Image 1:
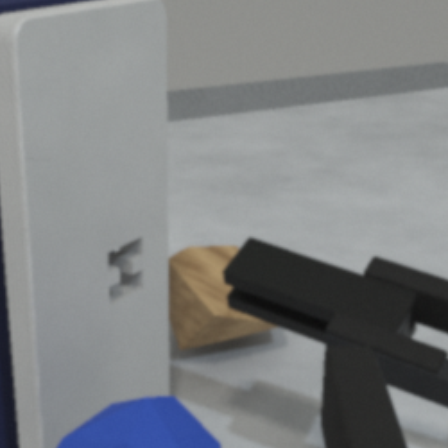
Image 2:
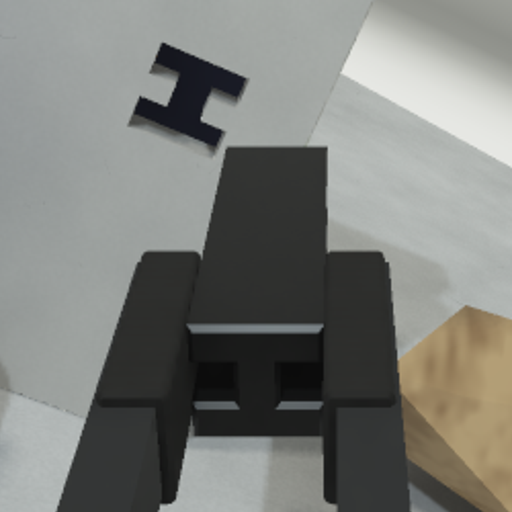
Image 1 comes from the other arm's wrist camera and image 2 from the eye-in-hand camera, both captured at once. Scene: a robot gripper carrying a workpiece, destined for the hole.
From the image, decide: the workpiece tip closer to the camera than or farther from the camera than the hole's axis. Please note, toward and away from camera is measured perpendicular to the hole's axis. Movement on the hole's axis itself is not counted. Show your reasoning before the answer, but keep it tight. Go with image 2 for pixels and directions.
Image 2: leading end at (277, 190), hole at (188, 102)
Image 1: leading end at (237, 271), hole at (126, 271)
Let g be the gap along the axis, d the offset away from image 2's camera, and s the offset to the right in image 2
s ≈ 14.7 mm
In image 2 it looks 8.3 mm out along the axis: 0.27 g + 0.95 d - 0.15 s = 8.3
In image 1 it looks 27.9 mm out along the axis: 0.83 g + 0.37 d + 0.41 s = 27.9
Solving: g = 24.5 mm, d = 4.1 mm
So: farther

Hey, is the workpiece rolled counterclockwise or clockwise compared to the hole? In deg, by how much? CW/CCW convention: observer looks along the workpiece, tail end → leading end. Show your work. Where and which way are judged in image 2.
Across its leading end, its midline runs from (232, 190) to (323, 190)
Matched to the hole, that would run from (236, 173) to (319, 207)
So it's rolled about 25° counterclockwise
So: 25 degrees counterclockwise

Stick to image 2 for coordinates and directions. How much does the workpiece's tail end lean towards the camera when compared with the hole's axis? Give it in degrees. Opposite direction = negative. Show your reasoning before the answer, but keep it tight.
If it were straight, the workpiece would be seen about 19° from end-on
It's seen about 25° from end-on
Its tail end leans 25 - 19 = 6° farther from the camera, so its leading end points closer to the camera
So: -6

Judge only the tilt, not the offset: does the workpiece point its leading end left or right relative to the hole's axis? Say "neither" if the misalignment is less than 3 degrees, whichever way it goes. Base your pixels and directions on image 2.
neither
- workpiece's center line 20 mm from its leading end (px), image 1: (306, 296)
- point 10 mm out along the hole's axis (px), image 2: (183, 120)
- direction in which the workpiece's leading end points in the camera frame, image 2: [0.00, -0.42, 0.91]
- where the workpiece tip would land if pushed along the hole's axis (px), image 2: (277, 140)
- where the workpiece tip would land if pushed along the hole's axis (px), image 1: (159, 253)

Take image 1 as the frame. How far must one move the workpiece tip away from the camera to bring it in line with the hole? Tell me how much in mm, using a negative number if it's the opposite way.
-13.8

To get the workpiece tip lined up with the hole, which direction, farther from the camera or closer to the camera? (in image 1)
closer
